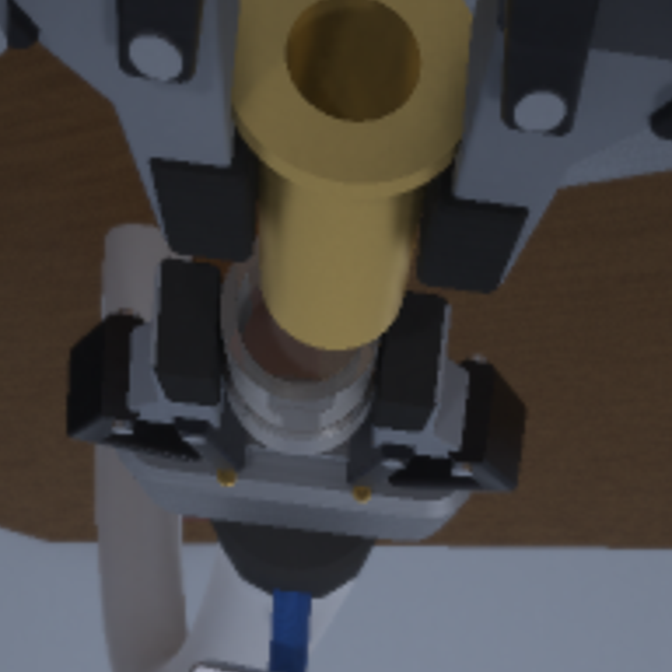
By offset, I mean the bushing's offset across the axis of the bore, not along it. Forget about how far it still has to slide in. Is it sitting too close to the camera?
Yes
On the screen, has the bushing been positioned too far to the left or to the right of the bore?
It has been positioned too far to the right.
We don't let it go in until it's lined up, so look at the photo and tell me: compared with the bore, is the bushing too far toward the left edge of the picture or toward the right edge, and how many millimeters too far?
Toward the right edge, 4 mm
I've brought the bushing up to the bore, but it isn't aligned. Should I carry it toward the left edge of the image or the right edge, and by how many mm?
The left edge, 4 mm
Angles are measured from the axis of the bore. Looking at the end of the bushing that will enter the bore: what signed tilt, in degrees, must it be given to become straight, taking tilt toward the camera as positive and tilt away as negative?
-14°
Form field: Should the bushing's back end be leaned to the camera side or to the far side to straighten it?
The back end should be leaned 14° to the camera side.
